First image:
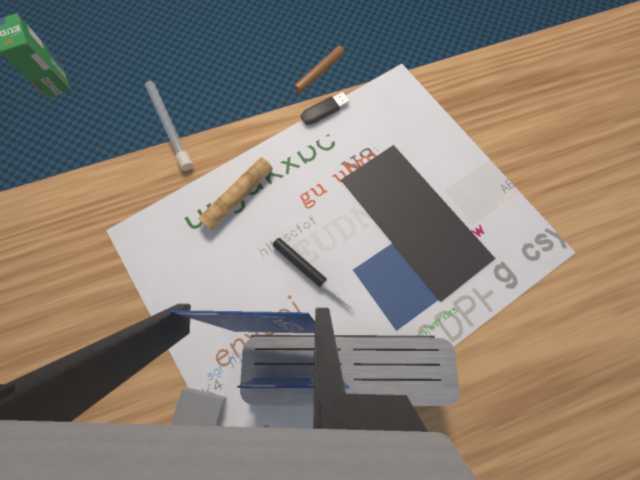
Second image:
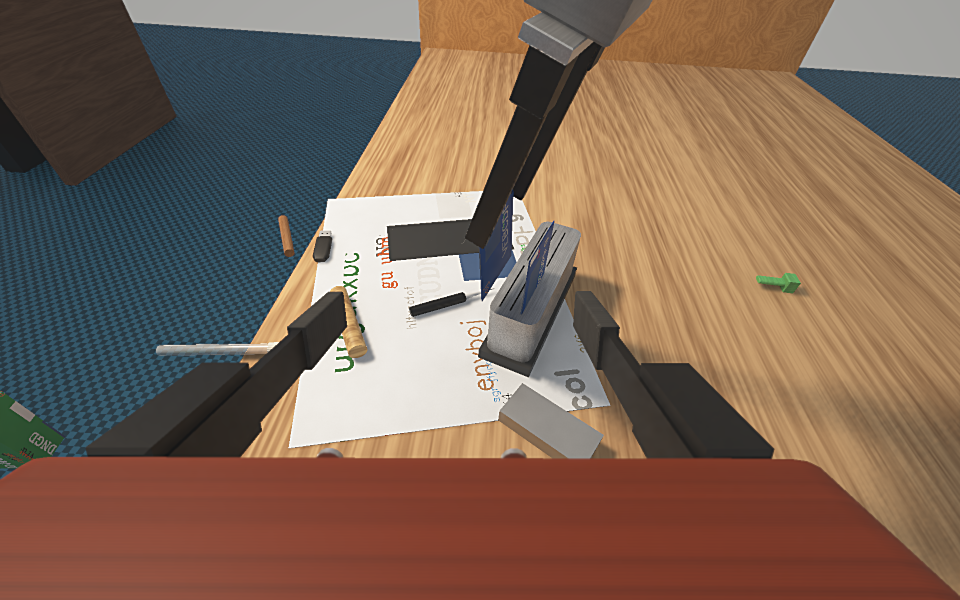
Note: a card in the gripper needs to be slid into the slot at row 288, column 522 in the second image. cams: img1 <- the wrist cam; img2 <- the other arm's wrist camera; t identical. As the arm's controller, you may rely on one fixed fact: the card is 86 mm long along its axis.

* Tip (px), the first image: (278, 332)
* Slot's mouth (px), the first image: (297, 364)
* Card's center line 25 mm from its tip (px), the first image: (270, 328)
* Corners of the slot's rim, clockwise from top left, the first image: (255, 362), (339, 363), (339, 365), (255, 364)
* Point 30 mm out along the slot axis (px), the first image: (295, 366)
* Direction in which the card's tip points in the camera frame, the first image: [0.08, 0.35, 0.93]
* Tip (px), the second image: (497, 277)
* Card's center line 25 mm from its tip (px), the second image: (497, 253)
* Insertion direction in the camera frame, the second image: [-0.04, 0.70, 0.71]
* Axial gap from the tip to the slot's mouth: 13.2 mm
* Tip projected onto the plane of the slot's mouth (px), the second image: (495, 289)
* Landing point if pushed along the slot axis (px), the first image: (280, 333)

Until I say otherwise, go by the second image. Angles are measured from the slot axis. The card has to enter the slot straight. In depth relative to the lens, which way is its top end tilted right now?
Toward the lens

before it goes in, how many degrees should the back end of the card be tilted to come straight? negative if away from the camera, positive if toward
-4.5°

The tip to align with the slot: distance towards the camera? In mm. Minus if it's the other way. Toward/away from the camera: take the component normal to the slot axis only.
-5.4

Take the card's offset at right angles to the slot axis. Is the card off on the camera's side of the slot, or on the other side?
the camera's side

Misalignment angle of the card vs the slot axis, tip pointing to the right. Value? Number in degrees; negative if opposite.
3.7

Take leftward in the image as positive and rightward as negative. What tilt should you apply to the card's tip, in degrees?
3.7°

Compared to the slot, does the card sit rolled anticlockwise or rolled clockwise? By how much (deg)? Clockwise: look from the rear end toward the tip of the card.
1.2 degrees clockwise
